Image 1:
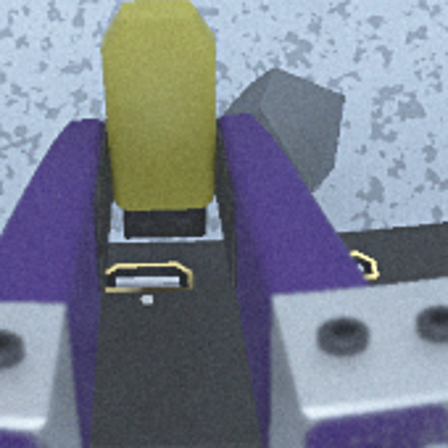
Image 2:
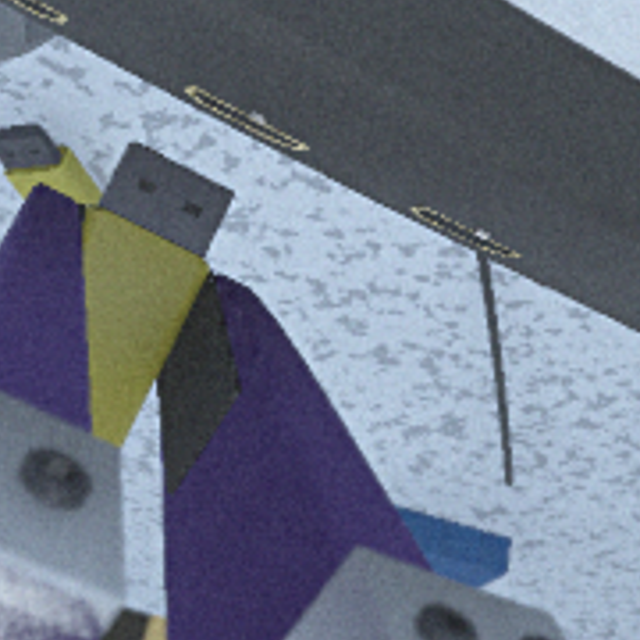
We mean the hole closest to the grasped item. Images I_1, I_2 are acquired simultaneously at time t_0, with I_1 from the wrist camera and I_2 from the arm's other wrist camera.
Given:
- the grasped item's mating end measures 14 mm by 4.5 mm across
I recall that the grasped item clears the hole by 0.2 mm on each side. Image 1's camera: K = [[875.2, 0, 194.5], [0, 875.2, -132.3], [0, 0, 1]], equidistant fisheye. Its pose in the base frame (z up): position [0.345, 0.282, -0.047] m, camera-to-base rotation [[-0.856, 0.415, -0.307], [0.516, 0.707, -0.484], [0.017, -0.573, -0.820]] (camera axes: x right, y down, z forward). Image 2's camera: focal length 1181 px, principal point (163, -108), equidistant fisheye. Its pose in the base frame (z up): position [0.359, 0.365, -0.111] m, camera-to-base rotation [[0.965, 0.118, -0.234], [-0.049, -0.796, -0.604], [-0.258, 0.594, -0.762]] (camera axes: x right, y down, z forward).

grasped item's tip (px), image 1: (165, 229)
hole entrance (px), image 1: (147, 277)
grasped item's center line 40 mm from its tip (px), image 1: (158, 45)
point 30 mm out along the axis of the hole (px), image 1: (139, 156)
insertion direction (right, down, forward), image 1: [0.01, 0.91, 0.42]
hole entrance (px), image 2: (244, 119)
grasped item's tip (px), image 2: (180, 166)
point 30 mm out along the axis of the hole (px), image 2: (133, 348)
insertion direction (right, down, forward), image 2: [0.44, -0.84, 0.33]
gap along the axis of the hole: 8 mm
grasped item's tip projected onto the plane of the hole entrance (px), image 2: (208, 108)
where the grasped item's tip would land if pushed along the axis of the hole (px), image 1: (166, 258)
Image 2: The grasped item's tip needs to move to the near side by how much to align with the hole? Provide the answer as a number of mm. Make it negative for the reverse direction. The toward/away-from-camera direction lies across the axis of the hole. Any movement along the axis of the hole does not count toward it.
3
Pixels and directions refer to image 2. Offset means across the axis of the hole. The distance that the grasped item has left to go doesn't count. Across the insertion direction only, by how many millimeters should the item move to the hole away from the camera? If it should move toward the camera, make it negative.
-3 mm
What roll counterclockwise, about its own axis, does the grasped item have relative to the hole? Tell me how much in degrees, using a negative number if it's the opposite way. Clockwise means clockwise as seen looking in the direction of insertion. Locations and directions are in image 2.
1
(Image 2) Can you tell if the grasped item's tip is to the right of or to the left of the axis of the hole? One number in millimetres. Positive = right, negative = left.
-4
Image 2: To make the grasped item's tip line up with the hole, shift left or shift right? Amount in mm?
right, 4 mm
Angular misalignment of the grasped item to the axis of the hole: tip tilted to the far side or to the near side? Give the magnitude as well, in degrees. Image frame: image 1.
0°
